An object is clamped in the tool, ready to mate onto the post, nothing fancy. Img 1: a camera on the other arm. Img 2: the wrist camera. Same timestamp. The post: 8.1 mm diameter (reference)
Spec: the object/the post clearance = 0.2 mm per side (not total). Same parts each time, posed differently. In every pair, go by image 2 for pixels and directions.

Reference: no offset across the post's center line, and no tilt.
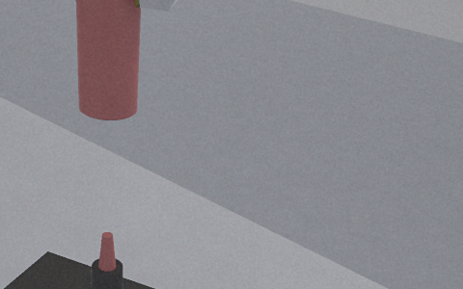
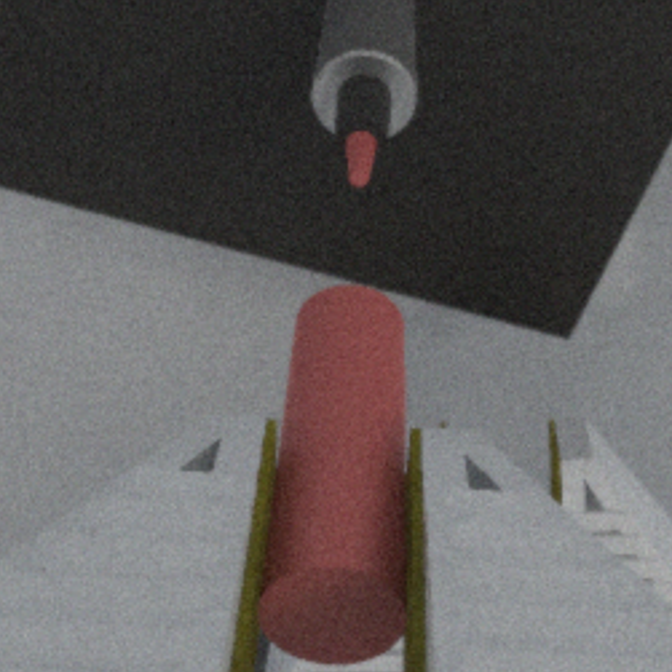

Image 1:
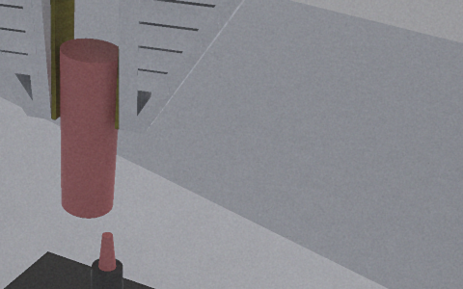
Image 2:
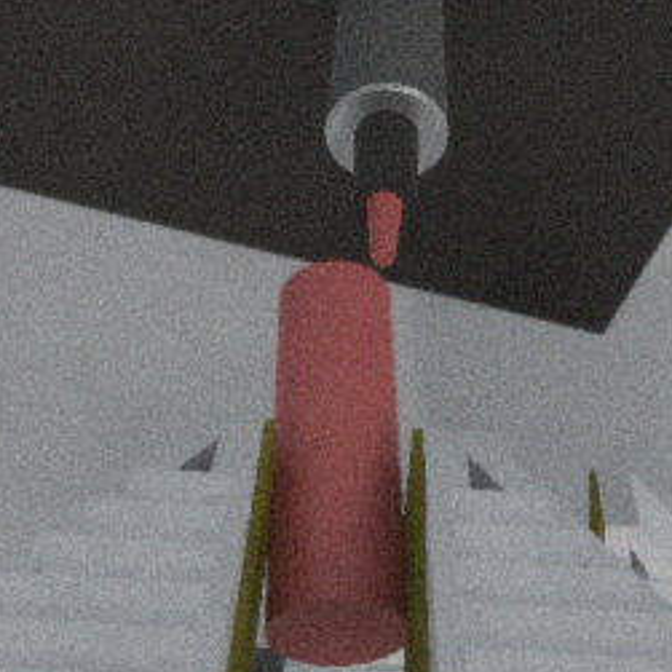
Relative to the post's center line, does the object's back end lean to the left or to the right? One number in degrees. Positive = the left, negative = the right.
-4
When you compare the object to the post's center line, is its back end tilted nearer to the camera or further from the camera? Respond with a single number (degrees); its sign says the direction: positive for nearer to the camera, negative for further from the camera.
-4
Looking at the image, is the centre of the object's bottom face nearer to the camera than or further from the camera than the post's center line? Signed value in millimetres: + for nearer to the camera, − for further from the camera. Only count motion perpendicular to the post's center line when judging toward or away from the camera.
0.7
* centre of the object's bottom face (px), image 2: (335, 296)
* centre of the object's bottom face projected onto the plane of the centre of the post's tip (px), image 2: (338, 250)
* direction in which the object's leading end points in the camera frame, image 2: [-0.02, -0.63, 0.77]
